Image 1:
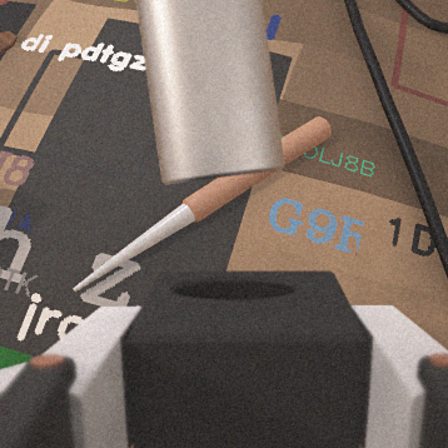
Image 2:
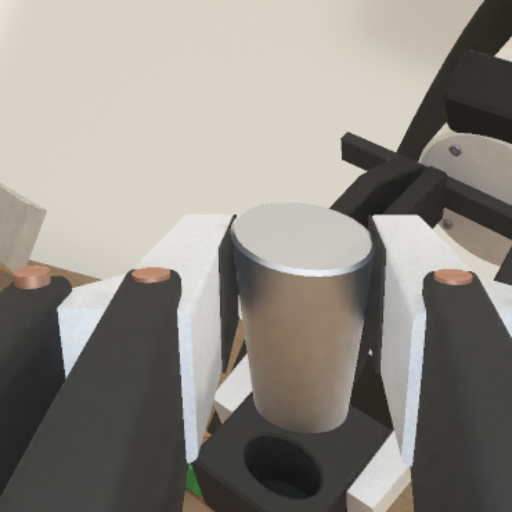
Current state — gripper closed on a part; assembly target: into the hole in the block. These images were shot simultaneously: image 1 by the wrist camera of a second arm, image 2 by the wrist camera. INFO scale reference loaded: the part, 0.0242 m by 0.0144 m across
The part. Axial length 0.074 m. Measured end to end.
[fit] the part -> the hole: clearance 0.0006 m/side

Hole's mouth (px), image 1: (234, 287)
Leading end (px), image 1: (225, 176)
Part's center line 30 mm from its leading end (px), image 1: (203, 21)
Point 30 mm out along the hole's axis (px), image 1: (231, 141)
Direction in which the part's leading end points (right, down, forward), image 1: [0.14, 0.95, 0.29]
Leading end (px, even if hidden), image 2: (300, 406)
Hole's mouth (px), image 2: (281, 465)
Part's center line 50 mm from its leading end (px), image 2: (301, 309)
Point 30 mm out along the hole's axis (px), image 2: (276, 413)
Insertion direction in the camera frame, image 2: [0.08, 0.68, 0.73]
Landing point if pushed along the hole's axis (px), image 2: (302, 448)
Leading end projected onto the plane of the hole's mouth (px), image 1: (228, 298)

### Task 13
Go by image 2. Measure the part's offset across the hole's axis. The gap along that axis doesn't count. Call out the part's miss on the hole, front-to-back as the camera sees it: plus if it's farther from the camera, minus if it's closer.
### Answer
+4.9 mm

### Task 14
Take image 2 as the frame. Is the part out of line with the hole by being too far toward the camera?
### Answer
No

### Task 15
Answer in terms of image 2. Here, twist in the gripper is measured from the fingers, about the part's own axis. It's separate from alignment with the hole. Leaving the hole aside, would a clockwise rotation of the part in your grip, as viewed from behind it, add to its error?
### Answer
Yes

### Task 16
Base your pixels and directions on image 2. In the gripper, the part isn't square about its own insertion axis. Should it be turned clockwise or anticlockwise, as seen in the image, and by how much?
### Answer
anticlockwise, 12°

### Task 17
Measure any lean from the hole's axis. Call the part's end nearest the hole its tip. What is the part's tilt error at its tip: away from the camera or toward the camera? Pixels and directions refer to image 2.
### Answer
The tip is off by 8° away from the camera.

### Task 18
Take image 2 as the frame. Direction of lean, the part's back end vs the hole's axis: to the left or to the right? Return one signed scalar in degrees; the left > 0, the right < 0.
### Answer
-1

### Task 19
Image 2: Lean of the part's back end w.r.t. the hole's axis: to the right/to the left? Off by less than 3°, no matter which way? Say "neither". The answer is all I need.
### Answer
neither

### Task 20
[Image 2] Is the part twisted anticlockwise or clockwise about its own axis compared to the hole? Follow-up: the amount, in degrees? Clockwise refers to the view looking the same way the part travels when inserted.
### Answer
Anticlockwise, 26°

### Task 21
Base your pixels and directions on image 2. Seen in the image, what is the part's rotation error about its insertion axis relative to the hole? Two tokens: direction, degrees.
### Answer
anticlockwise 26

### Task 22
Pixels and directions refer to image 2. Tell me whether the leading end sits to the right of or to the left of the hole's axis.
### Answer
Right

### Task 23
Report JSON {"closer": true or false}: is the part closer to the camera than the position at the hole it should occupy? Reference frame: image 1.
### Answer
{"closer": true}

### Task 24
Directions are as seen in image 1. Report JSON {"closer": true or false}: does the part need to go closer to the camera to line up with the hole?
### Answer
{"closer": false}

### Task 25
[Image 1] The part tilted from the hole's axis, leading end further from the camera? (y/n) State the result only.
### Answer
No
